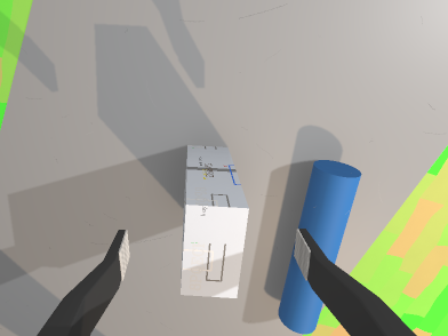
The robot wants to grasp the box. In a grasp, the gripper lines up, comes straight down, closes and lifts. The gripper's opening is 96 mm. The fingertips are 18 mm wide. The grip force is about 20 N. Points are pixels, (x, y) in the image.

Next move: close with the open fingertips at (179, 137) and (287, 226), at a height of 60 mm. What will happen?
It slips out as the fingers close.
